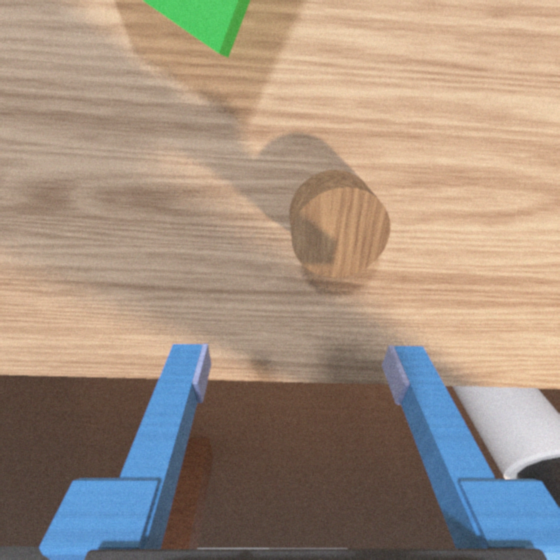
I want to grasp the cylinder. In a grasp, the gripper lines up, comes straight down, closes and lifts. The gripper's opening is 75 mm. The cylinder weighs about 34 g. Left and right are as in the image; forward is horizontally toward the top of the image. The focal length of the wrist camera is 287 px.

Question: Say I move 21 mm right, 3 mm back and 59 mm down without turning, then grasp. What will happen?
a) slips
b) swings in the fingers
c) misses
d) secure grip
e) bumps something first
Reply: c
